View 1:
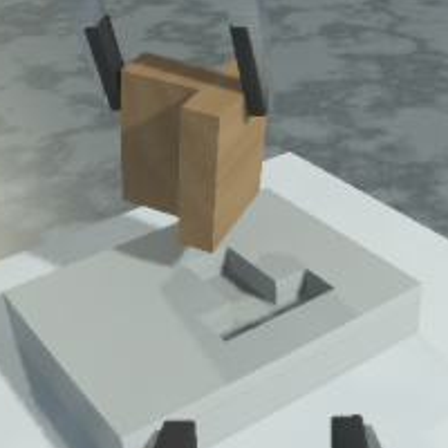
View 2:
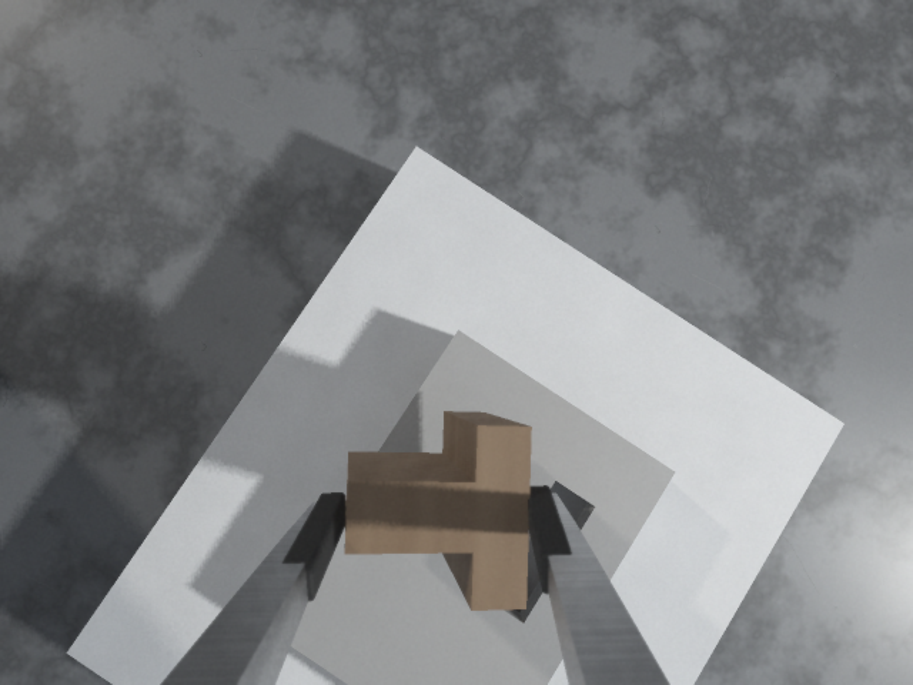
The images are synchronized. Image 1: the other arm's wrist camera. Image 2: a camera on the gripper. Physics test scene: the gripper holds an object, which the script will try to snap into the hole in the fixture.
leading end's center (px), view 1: [183, 204]
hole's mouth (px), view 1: [242, 283]
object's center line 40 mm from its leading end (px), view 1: [187, 98]
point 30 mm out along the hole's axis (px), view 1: [237, 201]
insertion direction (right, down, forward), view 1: [0.02, 0.85, 0.52]
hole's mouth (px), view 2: [503, 527]
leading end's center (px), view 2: [415, 478]
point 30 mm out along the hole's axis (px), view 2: [515, 550]
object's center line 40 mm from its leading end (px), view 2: [434, 508]
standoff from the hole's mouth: 15.1 mm
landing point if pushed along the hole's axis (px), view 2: [417, 472]
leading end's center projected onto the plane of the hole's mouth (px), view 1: [187, 242]
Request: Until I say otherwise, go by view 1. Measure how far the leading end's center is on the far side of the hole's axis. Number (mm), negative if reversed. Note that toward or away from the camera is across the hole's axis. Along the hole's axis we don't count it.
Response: 26.8
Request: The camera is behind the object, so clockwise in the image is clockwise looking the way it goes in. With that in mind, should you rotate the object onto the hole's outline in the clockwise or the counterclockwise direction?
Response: Rotate it in the clockwise direction.
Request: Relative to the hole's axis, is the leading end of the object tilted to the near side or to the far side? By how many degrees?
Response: far side, 6 degrees
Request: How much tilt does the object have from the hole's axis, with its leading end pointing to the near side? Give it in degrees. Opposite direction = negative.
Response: -6
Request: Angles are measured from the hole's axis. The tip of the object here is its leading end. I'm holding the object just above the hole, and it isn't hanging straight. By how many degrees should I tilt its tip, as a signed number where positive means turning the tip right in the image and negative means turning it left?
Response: 6°
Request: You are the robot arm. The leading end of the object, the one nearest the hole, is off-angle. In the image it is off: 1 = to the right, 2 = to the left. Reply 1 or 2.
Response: 2
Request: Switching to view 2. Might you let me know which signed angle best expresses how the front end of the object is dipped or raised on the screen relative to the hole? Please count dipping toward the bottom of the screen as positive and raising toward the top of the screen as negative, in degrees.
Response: -3°
